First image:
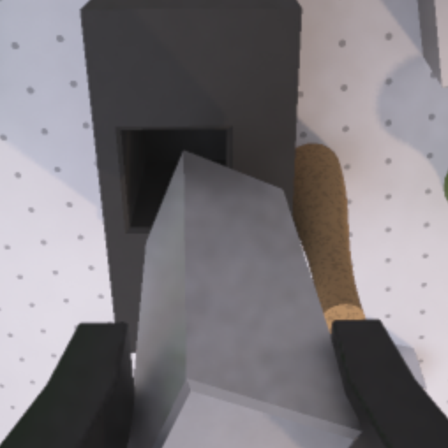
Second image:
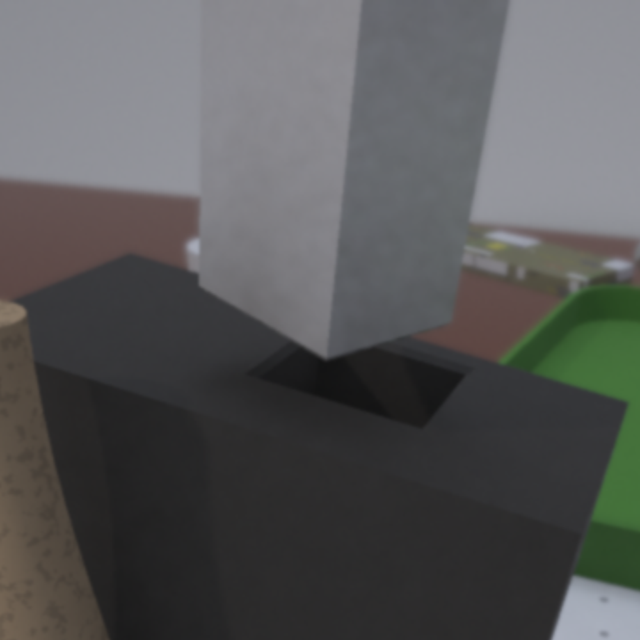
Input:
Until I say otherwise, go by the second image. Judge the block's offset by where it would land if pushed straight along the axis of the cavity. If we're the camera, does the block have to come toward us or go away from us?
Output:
away from us
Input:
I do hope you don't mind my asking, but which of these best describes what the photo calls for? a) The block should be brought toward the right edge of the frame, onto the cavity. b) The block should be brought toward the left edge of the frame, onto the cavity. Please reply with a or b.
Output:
a
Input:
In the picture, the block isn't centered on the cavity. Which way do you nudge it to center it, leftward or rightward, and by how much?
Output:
Rightward, 7.1 mm
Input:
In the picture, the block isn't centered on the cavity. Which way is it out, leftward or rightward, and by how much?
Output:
Leftward, 7.1 mm
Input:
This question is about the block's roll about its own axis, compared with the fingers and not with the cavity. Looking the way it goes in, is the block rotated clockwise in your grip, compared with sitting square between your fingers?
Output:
Yes
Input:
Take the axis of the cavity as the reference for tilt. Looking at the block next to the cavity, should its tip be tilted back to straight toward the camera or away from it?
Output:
Its tip should be tilted back toward the camera.
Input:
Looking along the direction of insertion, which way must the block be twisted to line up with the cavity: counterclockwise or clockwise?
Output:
counterclockwise
